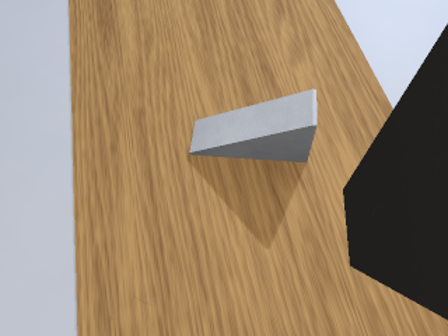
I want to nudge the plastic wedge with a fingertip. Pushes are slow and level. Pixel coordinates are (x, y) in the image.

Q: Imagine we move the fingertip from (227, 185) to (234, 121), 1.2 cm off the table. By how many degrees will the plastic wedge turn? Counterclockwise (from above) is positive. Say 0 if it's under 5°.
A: -40
